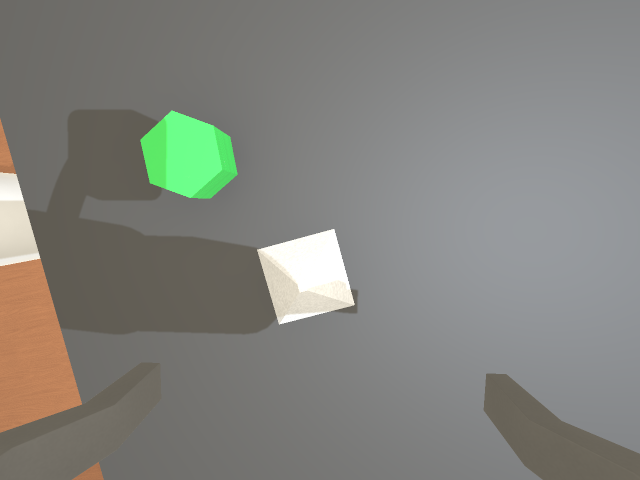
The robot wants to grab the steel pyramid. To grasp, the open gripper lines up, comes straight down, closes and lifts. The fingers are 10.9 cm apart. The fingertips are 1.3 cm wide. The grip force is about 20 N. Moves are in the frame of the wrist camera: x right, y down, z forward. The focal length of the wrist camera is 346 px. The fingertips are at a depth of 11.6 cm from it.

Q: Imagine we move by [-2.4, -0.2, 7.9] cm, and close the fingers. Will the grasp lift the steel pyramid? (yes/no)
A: no

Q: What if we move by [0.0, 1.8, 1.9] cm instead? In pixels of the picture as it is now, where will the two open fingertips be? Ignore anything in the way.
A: [182, 408] and [461, 418]

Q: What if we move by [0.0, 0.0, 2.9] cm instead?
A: [192, 353] and [451, 361]
